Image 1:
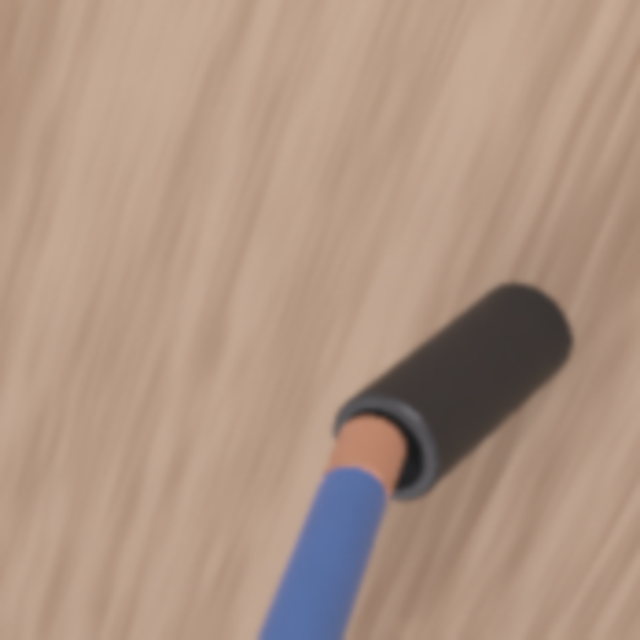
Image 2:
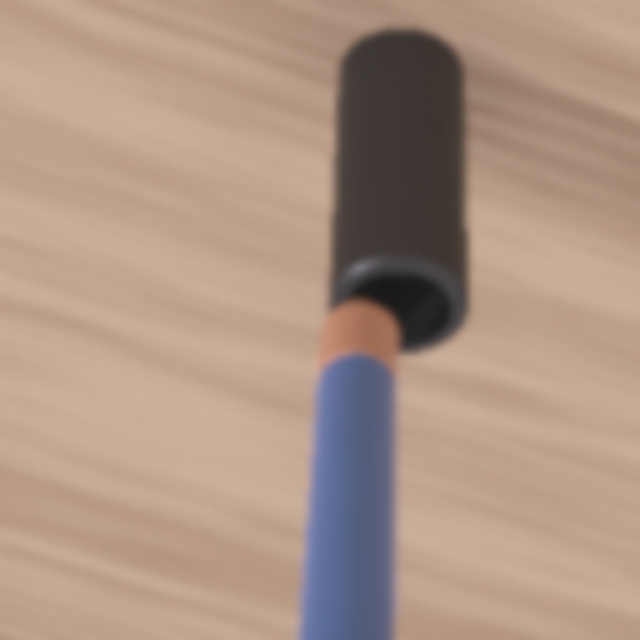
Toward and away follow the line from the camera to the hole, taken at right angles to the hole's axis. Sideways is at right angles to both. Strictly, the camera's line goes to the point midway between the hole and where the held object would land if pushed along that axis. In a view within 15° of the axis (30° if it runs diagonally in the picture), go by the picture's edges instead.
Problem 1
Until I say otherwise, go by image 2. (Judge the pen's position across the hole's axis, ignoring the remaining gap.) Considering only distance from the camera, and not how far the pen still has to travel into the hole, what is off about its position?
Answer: It is too close to the camera
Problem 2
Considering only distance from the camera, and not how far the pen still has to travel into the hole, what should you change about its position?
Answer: Move it farther from the camera
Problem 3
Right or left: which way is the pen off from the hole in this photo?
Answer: It's off to the left.
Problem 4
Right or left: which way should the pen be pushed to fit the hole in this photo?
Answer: It should be pushed to the right.
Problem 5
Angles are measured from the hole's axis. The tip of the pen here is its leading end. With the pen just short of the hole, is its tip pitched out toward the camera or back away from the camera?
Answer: Back away from the camera
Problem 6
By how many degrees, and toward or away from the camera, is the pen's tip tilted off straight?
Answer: 21.2 degrees, away from the camera.
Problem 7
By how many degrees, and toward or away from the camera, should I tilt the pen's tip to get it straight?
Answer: 21.2 degrees, toward the camera.
